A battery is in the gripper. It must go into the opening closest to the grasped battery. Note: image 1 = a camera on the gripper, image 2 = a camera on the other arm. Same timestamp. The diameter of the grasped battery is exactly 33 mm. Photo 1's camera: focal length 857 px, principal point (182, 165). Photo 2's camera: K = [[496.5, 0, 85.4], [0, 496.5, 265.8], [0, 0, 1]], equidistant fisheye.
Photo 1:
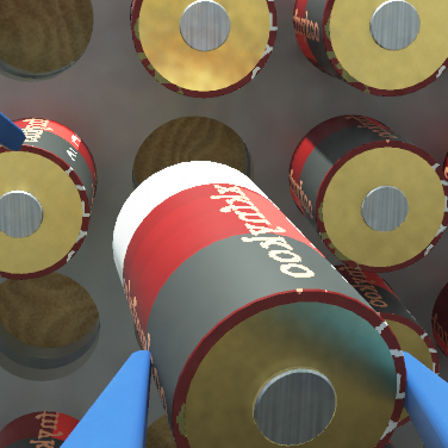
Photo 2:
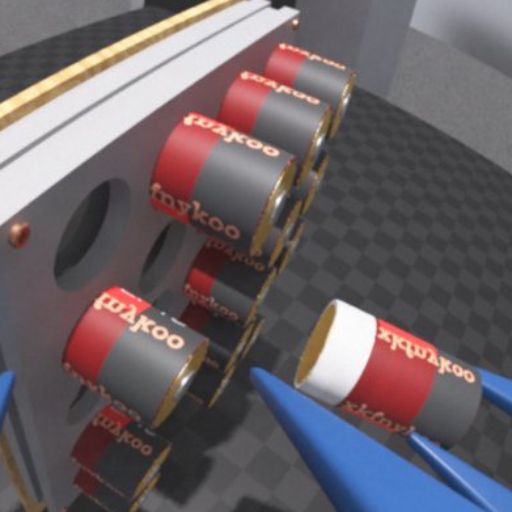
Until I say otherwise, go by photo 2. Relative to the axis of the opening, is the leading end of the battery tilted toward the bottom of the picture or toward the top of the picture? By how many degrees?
4° down
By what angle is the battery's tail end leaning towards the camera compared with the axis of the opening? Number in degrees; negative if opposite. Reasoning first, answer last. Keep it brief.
If it were straight, the battery would be seen about 93° from end-on
It's seen about 101° from end-on
Its tail end leans 101 - 93 = 8° further from the camera, so its leading end points nearer to the camera
=> -8
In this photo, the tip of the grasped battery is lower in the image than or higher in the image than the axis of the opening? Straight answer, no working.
lower
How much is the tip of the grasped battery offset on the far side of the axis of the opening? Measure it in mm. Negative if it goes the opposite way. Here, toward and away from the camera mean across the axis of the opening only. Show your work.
Photo 2: leading end at (315, 343), opening at (163, 255)
Photo 1: leading end at (194, 239), opening at (193, 176)
Let g be the gap along the axis, d the offset away from photo 2's camera, and s the offset downward in photo 2
s ≈ 1.5 mm
In photo 2 it looks 60.4 mm out along the axis: 0.95 g + 0.3 d = 60.4
In photo 1 it looks 12.2 mm out along the axis: 0.25 g + 0.88 d + 0.41 s = 12.2
Solving: g = 65.3 mm, d = -5.4 mm
=> -5.4
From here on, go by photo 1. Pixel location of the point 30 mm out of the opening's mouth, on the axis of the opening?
(202, 205)
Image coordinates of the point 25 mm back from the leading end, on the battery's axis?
(225, 291)
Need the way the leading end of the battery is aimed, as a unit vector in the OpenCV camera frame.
[-0.20, -0.28, 0.94]
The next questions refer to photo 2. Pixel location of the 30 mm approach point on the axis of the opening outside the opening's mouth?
(233, 292)
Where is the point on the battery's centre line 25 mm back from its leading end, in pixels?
(376, 372)
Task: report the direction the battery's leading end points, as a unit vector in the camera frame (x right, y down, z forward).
[-0.87, -0.40, 0.29]
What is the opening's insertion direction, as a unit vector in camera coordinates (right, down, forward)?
[-0.79, -0.46, 0.42]
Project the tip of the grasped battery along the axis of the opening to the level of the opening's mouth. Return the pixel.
(158, 256)
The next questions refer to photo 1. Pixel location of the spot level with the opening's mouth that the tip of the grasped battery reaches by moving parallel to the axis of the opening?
(177, 166)
